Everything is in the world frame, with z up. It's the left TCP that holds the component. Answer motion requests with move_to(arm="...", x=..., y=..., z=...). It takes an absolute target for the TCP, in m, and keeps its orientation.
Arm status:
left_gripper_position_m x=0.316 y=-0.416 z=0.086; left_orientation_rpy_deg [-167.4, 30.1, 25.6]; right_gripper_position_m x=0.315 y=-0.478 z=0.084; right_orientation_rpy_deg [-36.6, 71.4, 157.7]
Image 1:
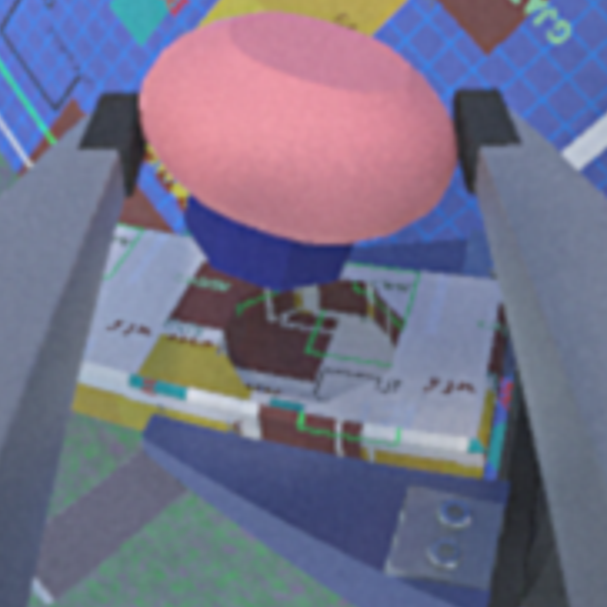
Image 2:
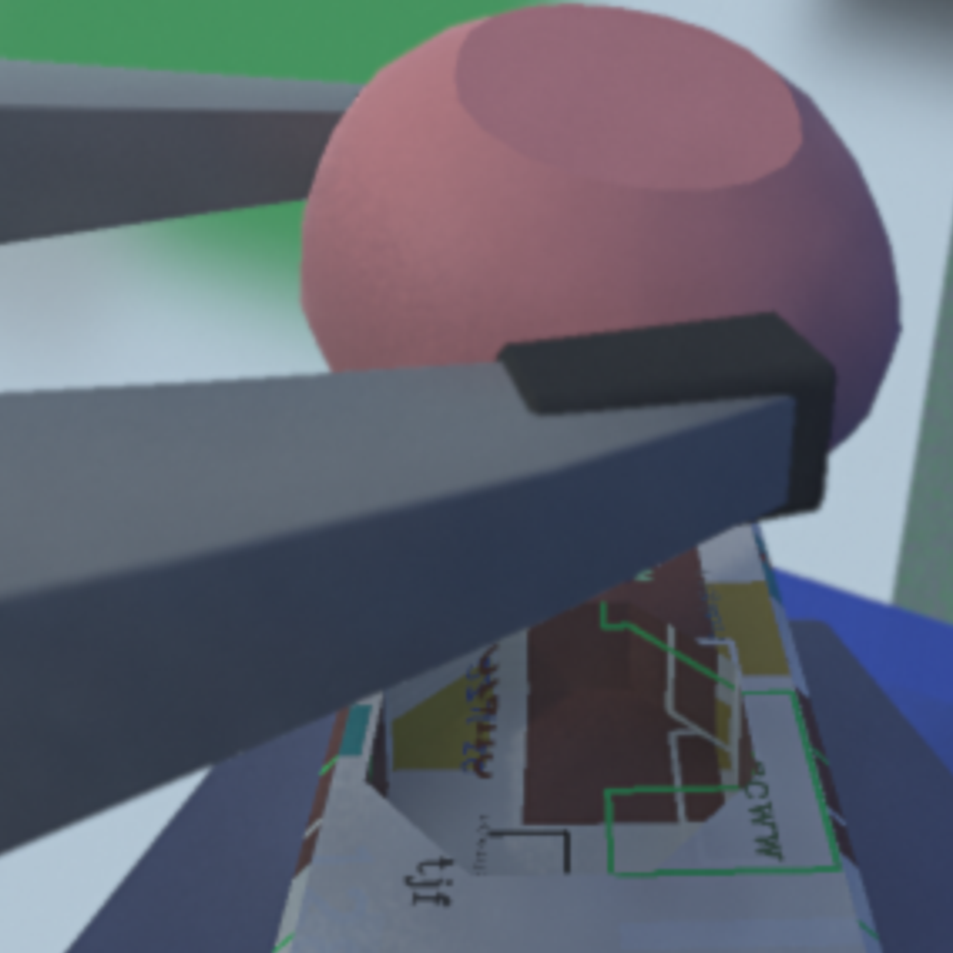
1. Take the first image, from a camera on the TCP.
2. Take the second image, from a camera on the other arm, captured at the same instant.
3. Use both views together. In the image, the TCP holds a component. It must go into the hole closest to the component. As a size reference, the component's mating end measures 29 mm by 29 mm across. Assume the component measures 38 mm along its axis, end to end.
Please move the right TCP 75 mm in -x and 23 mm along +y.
move_to(arm="right", x=0.240, y=-0.455, z=0.084)
